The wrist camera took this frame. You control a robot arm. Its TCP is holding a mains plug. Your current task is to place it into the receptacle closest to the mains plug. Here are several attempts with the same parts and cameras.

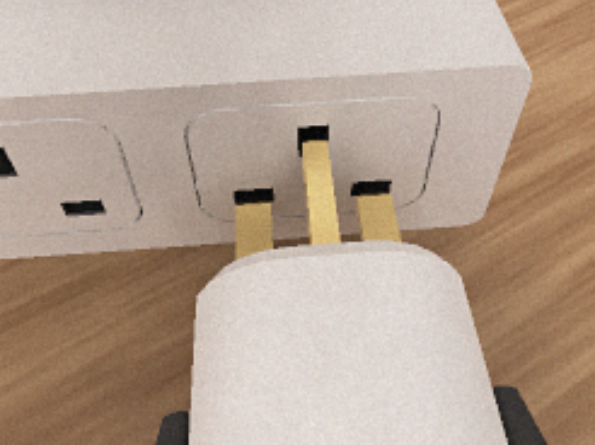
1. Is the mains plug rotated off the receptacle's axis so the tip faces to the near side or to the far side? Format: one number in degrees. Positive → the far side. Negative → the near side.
0
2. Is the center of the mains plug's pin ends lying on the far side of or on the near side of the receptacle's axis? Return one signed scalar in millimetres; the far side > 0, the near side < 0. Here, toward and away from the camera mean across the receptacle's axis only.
0.0
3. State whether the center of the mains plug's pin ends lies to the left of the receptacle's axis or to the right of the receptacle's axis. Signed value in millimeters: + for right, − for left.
0.0

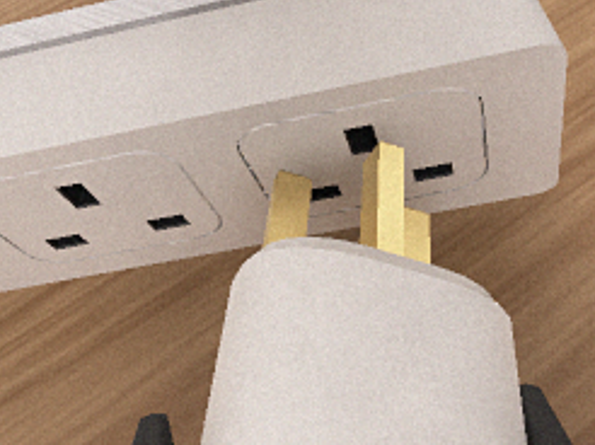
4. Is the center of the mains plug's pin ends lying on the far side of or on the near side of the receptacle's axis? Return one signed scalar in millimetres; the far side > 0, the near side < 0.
-4.6
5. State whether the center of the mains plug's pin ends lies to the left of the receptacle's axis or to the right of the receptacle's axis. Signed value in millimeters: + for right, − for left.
-0.6
